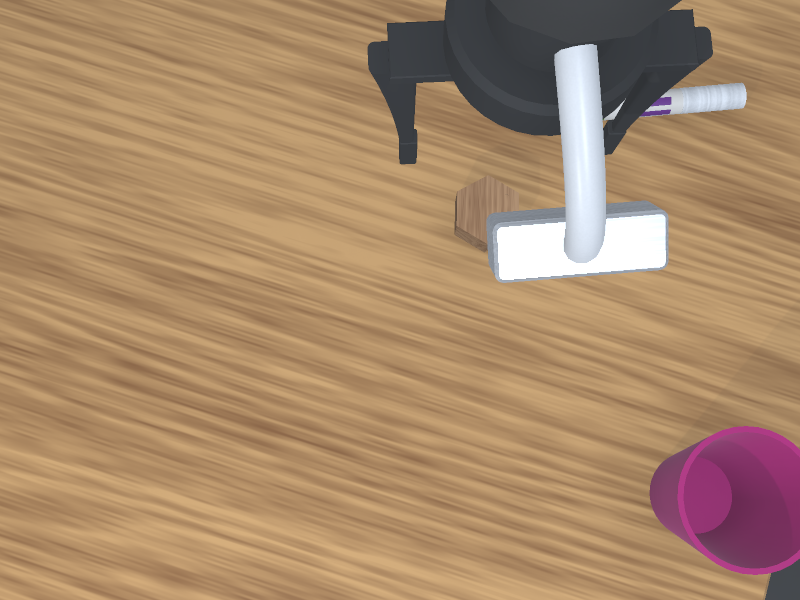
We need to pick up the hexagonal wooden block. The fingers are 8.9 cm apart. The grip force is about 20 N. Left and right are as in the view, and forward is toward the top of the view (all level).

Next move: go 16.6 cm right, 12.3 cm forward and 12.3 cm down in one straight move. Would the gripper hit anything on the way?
No.
